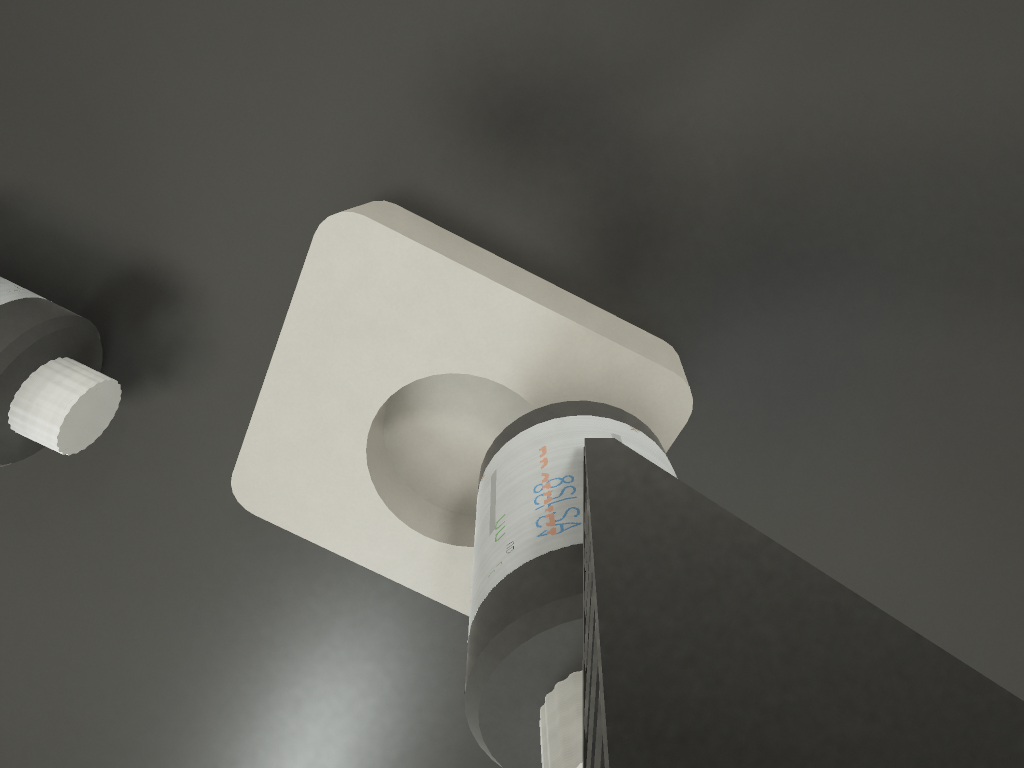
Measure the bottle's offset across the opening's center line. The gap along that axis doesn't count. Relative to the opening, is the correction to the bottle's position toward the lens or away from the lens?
Away from the lens

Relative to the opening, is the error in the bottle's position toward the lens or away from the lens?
Toward the lens

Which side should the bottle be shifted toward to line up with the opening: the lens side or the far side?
the far side

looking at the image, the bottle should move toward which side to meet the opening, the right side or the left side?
the left side

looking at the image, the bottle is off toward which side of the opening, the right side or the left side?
the right side

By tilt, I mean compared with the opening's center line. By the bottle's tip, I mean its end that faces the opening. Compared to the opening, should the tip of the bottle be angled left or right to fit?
Right.

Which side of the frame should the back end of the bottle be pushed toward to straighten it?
Left
